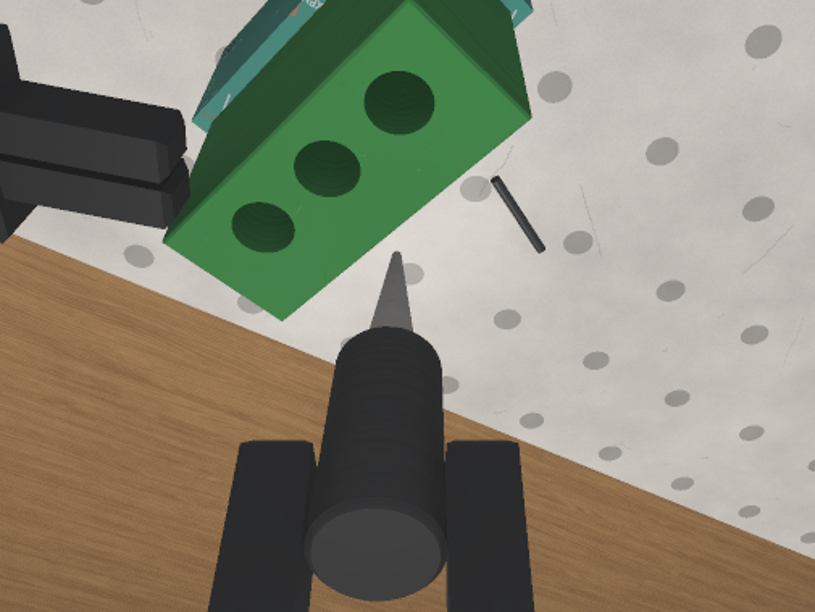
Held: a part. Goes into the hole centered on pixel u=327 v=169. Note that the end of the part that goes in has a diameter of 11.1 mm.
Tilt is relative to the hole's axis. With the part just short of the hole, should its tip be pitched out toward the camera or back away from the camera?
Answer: Out toward the camera
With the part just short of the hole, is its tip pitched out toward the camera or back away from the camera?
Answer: Back away from the camera
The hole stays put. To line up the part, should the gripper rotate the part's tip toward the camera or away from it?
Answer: Rotate the tip 11.7° toward the camera.
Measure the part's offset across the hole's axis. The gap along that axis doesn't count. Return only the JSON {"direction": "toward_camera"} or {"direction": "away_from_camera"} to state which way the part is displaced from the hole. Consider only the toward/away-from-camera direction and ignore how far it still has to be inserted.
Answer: {"direction": "away_from_camera"}
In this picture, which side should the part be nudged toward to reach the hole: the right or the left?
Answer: It should be nudged toward the left.
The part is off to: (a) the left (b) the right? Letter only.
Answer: b
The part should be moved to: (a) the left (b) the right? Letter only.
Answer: a
